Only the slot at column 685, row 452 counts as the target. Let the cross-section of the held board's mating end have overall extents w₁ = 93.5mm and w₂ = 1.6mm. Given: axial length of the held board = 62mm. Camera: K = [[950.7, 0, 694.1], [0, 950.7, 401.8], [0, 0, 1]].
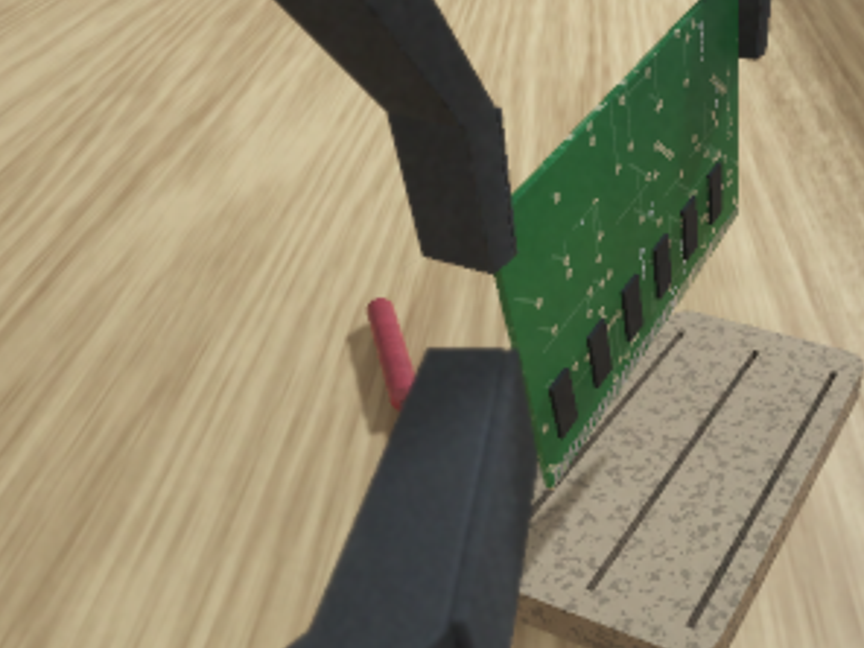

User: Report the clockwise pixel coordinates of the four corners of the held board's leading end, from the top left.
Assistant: (729, 218), (735, 220), (558, 481), (551, 478)

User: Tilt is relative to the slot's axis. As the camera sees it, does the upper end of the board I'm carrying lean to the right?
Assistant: No

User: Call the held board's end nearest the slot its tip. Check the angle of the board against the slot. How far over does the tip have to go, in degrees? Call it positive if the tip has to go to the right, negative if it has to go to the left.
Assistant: -3°

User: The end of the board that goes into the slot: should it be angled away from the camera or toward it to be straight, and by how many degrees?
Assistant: Toward the camera, 9°

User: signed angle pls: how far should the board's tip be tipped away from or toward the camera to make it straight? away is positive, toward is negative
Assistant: -9°

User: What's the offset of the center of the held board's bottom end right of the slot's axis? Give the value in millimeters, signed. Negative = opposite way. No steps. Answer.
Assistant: -7.1

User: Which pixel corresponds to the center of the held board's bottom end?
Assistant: (655, 333)

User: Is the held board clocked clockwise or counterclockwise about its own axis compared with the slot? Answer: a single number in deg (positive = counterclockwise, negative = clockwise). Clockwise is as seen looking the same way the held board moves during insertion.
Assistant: 0

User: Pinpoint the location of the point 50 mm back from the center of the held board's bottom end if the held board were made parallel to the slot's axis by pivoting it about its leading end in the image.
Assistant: (653, 112)

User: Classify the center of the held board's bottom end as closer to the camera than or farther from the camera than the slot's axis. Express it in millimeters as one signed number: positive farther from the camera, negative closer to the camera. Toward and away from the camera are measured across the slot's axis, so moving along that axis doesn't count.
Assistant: 4.1

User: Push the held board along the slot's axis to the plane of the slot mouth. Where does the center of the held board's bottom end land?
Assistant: (655, 441)

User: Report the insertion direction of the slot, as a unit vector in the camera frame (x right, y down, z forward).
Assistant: [-0.02, 0.79, 0.61]

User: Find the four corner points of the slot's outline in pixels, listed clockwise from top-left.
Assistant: (750, 353), (757, 355), (598, 584), (589, 581)

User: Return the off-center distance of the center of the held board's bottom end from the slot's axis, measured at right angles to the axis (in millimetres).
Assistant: 8.2 mm
